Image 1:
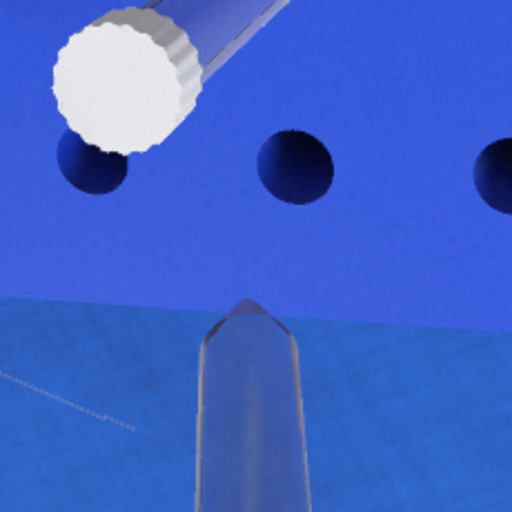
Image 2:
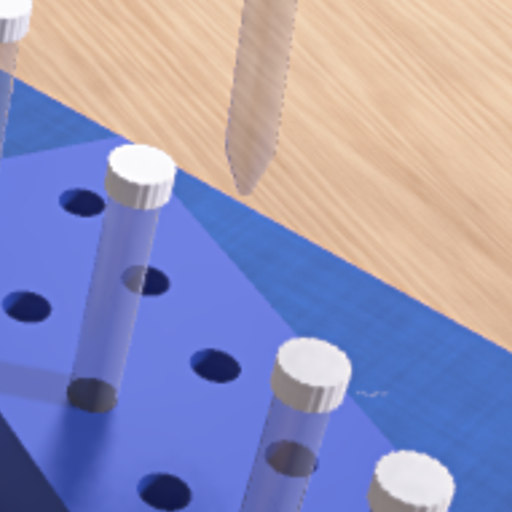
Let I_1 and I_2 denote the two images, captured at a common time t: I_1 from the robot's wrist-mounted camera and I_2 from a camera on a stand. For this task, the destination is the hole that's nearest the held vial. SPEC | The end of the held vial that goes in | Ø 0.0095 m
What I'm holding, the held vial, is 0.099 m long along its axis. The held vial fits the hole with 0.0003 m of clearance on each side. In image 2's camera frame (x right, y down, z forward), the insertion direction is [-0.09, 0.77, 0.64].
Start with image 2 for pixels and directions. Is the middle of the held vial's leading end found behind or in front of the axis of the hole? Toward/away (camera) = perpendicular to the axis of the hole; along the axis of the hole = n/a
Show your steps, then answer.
Image 2: tip at (244, 193), hole at (215, 365)
Image 1: tip at (247, 308), hole at (295, 167)
Let g be the gap along the axis, d the offset away from image 2's camera, and s the offset to the right in image 2
s ≈ -2.8 mm
In image 2 it looks 32.6 mm out along the axis: 0.77 g + 0.63 d = 32.6
In image 1 it looks 4.5 mm across the axis (right is positive): 1.0 d - 0.07 s = 4.5
Solving: g = 38.8 mm, d = 4.3 mm
=> behind
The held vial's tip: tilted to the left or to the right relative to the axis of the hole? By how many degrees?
right, 6°
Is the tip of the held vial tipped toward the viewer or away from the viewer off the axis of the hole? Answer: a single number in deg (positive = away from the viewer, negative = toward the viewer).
-17
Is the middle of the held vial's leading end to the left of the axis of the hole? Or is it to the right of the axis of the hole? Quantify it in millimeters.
left, 2.8 mm
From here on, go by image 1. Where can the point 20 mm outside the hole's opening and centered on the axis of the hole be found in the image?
(250, 228)
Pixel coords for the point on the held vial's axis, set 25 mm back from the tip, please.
(251, 464)
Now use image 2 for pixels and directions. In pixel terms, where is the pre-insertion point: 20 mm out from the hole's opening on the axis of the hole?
(235, 287)
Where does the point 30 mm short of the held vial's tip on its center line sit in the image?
(265, 37)
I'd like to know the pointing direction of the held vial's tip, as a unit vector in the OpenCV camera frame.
[-0.06, 0.93, 0.37]
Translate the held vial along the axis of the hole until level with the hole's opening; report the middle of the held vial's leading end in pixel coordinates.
(204, 348)
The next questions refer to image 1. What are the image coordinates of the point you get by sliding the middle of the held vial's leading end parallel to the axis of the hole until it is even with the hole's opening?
(334, 173)
